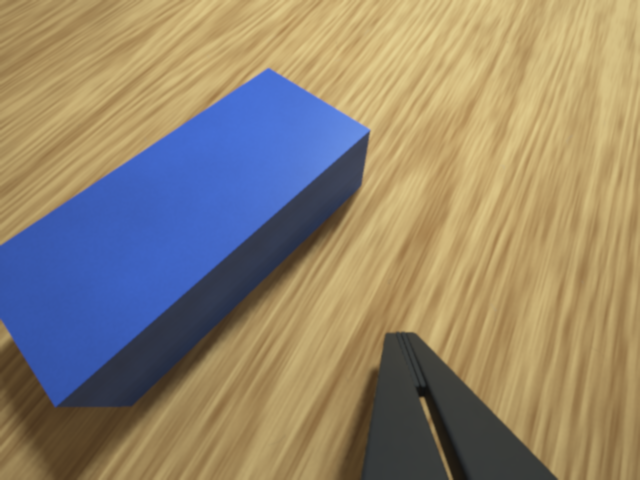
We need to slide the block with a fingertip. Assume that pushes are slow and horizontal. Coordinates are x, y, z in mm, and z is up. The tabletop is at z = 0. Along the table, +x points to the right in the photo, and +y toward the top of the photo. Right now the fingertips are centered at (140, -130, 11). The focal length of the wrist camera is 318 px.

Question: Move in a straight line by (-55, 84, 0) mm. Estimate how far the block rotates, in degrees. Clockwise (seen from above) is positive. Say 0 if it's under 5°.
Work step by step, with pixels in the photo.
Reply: The push goes from (399, 336) to (250, 140).
In the photo, it goes mostly up.
The center of mass is at (207, 217). Projected to the push's height, it's at (212, 223).
The push's line passes right of the center of mass.
Pushing up, right of the center of mass, turns it counterclockwise.
Answer: -40

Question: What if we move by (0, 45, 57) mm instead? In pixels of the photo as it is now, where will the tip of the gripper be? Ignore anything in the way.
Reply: (428, 76)

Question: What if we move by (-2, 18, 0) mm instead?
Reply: (387, 281)
